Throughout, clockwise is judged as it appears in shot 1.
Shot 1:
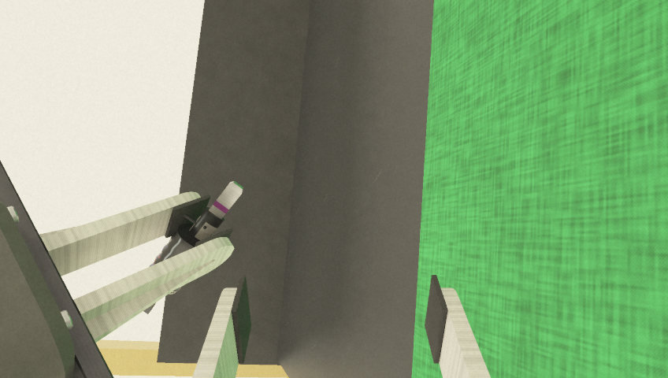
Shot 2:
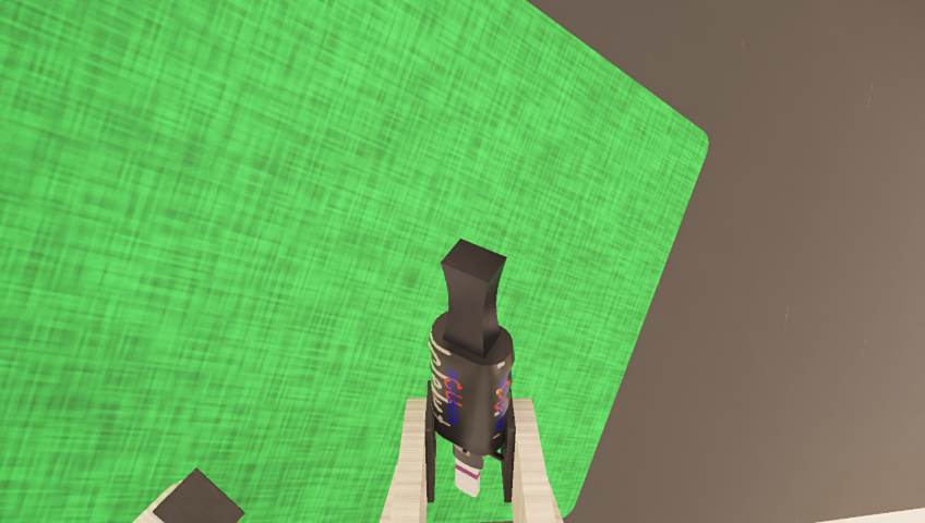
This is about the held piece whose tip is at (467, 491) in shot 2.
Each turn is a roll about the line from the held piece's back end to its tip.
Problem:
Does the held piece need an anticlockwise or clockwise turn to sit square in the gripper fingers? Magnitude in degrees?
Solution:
clockwise, 30°

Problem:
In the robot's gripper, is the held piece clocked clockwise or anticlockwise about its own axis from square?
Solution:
anticlockwise
